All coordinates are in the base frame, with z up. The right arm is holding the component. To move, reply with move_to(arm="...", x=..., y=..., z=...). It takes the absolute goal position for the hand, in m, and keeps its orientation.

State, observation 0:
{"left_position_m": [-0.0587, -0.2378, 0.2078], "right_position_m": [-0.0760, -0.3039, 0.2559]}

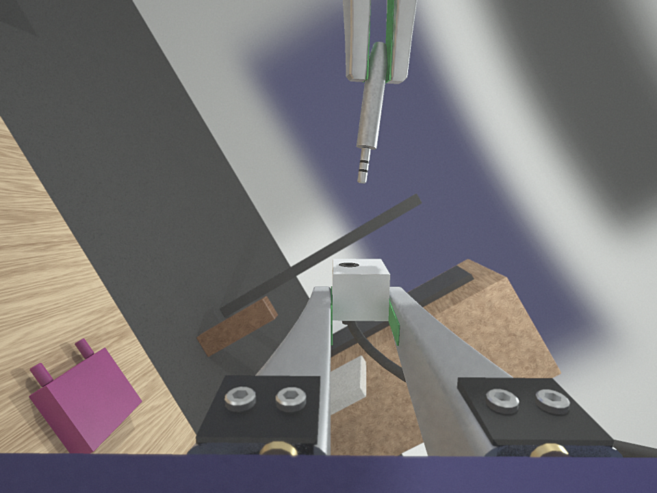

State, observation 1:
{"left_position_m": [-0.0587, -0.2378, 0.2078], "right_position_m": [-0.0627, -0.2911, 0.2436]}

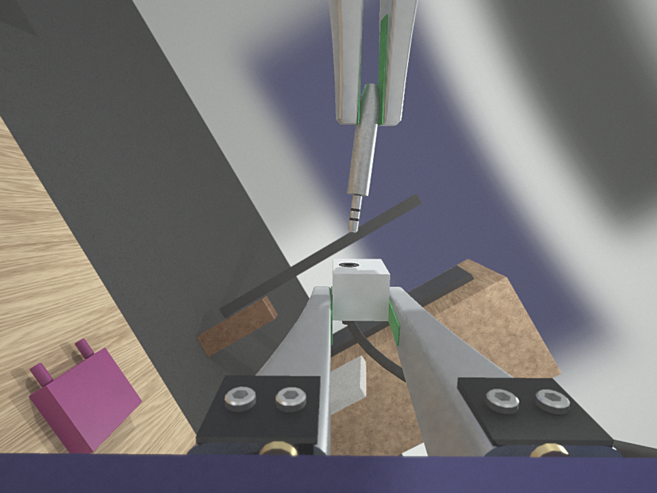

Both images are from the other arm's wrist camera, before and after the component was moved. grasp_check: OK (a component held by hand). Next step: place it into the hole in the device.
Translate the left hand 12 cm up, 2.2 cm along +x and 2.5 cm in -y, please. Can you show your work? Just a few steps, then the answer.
Now at [-0.0587, -0.2378, 0.2078]
Move by [0.0220, -0.0250, 0.1200]
x: -0.0587 + 0.0220 = -0.0367
y: -0.2378 - 0.0250 = -0.2628
z: 0.2078 + 0.1200 = 0.3278
Answer: move_to(arm="left", x=-0.0367, y=-0.2628, z=0.3278)
